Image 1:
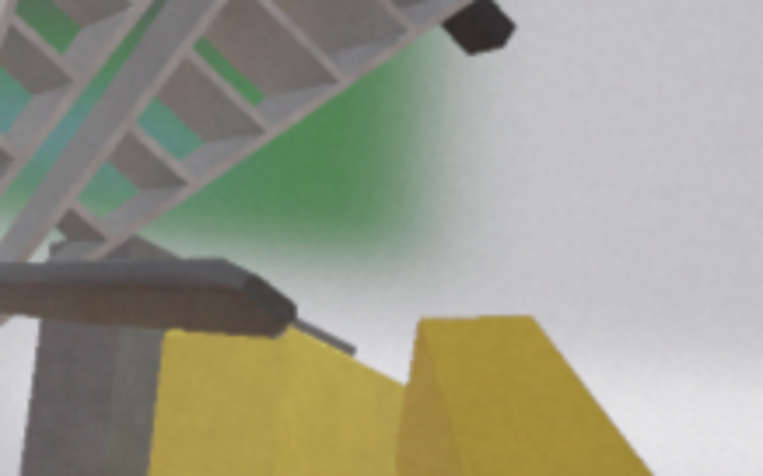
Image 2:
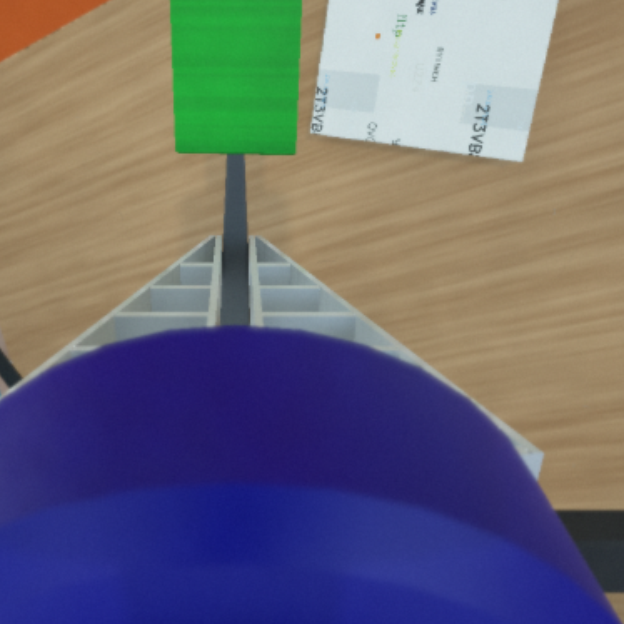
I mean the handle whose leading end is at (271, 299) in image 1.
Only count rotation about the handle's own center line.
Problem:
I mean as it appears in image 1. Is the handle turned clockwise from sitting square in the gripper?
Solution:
No
